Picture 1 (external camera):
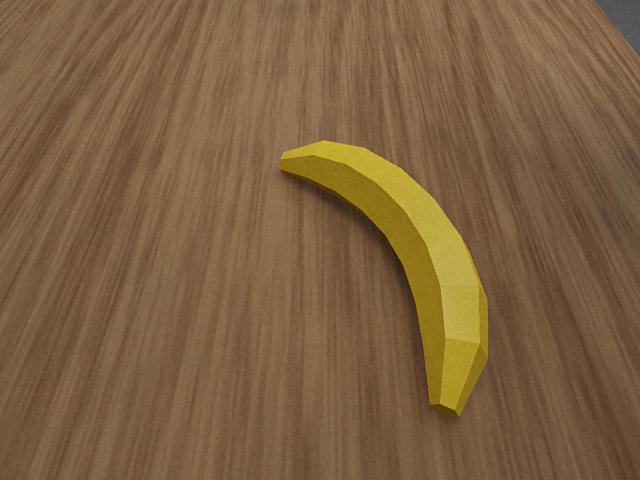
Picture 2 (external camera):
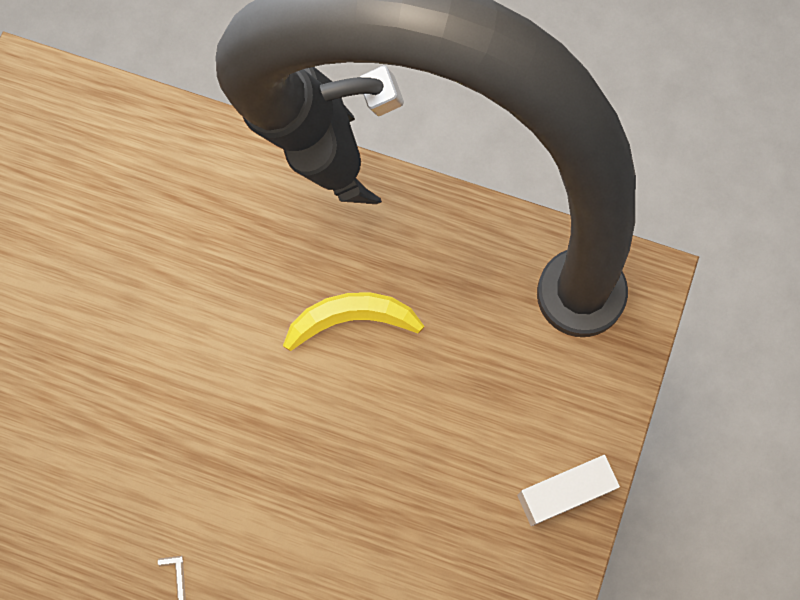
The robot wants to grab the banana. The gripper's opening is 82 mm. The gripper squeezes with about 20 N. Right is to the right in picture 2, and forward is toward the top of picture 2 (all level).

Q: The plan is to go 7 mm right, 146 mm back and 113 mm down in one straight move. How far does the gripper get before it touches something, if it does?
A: About 177 mm
